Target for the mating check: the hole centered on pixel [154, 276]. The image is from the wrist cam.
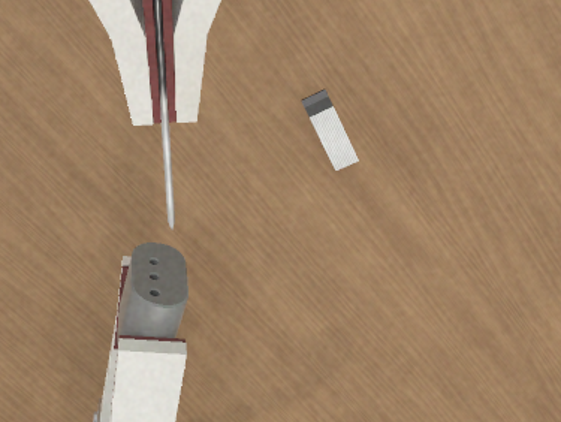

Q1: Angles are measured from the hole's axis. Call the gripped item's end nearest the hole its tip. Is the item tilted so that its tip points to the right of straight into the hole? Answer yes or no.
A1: yes
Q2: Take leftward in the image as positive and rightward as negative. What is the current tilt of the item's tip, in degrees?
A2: -16°
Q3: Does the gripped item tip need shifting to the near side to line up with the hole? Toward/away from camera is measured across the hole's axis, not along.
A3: No
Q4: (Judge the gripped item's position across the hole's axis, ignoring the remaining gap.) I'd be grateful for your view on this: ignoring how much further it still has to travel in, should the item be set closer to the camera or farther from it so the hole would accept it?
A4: farther
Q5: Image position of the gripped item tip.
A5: (172,229)
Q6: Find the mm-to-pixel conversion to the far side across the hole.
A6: 2.1
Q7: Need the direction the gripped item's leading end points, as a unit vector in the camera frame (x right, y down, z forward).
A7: [0.05, 0.84, 0.54]
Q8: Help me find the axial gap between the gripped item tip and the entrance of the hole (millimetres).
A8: 21.8 mm
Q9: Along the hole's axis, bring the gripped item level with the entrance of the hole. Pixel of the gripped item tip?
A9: (155,289)
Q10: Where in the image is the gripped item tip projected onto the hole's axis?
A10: (170,216)
